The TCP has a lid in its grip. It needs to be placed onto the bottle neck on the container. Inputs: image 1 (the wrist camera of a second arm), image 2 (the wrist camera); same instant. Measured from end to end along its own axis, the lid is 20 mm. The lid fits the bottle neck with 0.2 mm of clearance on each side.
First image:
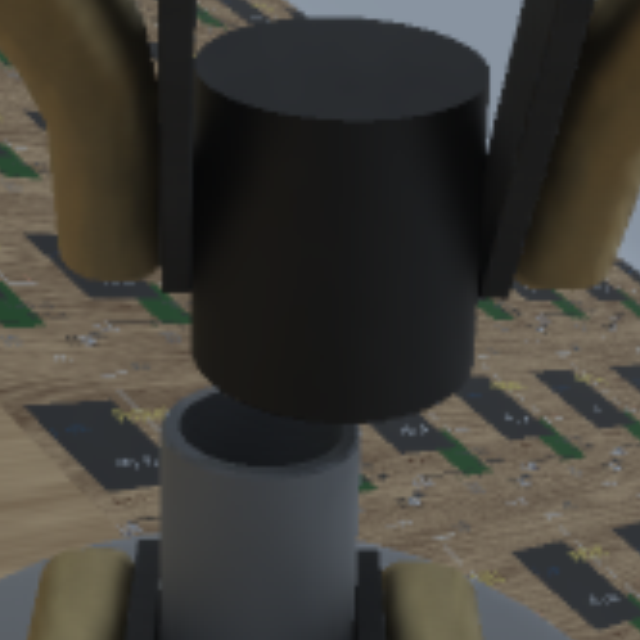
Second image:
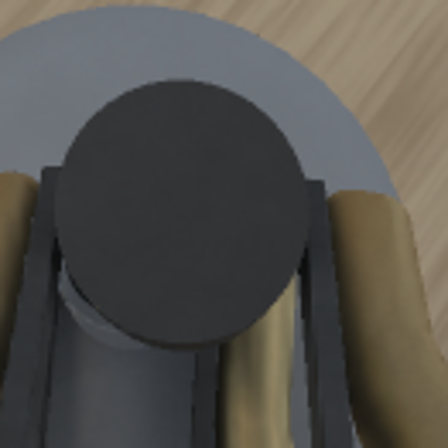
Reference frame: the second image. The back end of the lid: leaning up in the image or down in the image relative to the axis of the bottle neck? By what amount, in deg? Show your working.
Leading end at [181, 232]
20 mm back along its center line: [181, 208]
If it were straight, that would be at [182, 195]
The difference has a component of 12.3 px down in the image
At about 14.1 px/mm, that's 12.3 / 14.1 = 0.9 mm
Its back end leans asin(0.9 / 20) = 3° that way, so its leading end points up in the image
=> 3° down
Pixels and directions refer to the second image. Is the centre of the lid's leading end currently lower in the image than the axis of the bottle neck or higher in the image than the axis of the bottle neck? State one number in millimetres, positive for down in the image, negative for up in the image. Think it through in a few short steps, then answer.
Leading end at [181, 232], bottle neck at [126, 251]
Gap along the axis ≈ 4.7 mm
Pushed straight on, it lands at [180, 239]
Its miss has a component of 11.2 px up in the image
Scale that way ≈ 12.18 px/mm
Offset = 11.2 / 12.18 = 0.9 mm
=> -0.9
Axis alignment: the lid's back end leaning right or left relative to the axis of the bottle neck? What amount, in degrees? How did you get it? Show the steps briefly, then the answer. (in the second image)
Leading end at [181, 232]
20 mm back along its center line: [181, 208]
If it were straight, that would be at [182, 195]
The difference has a component of 1.2 px left
At about 13.74 px/mm, that's 1.2 / 13.74 = 0.1 mm
Its back end leans asin(0.1 / 20) = 0° that way
=> 0°
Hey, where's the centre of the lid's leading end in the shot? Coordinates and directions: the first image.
[331, 353]
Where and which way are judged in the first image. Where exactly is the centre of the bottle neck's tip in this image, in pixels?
[261, 425]
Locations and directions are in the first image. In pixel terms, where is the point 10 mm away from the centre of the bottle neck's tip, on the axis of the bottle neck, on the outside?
[264, 285]
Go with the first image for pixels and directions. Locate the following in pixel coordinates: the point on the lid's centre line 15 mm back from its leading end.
[338, 142]
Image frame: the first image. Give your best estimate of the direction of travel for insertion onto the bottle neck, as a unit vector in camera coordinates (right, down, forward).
[-0.01, 0.97, 0.25]
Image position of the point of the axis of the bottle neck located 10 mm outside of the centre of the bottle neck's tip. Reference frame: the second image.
[124, 235]
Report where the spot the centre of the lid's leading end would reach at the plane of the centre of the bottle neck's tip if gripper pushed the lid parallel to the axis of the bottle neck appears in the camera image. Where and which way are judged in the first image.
[329, 418]
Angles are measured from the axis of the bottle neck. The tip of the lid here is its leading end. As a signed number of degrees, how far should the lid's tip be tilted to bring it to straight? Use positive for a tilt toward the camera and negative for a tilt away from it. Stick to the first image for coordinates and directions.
+3°
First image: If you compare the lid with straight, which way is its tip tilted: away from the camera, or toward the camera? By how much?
Away from the camera, 3 degrees
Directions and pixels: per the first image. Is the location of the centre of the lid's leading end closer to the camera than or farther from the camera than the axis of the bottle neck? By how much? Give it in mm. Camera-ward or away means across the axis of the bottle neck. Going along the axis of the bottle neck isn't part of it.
1.4 mm farther
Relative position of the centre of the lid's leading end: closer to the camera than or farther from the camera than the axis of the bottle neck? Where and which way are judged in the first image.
farther
